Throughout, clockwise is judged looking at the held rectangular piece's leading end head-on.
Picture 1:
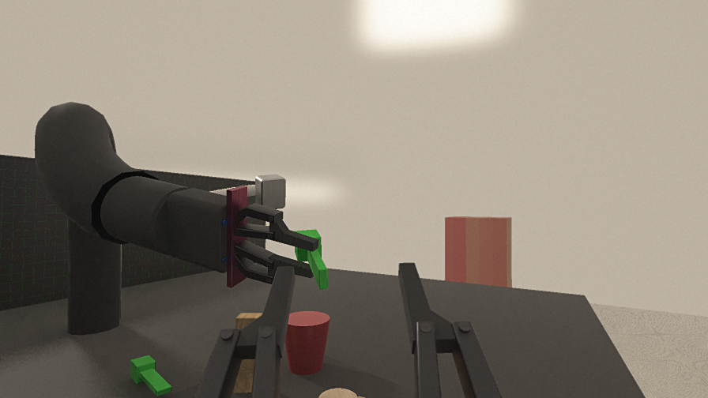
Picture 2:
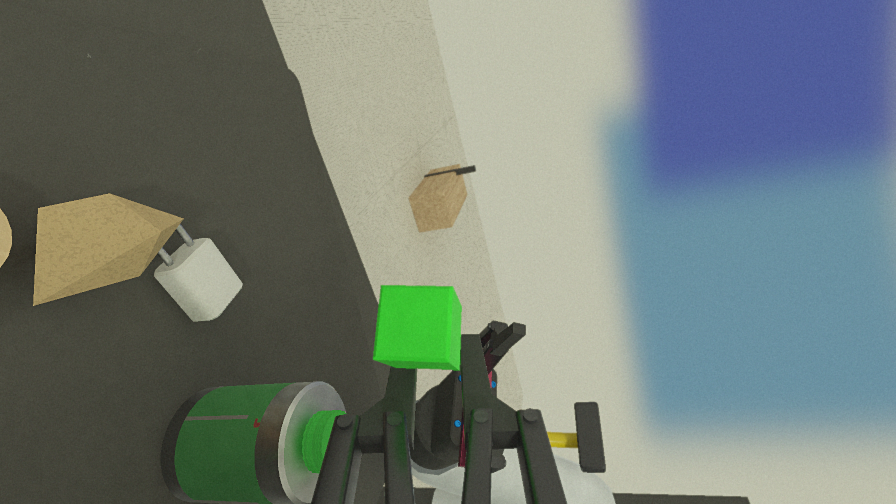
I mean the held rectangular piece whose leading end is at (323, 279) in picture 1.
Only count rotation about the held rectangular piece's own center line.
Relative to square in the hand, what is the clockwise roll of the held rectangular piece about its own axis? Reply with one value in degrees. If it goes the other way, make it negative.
-4.6
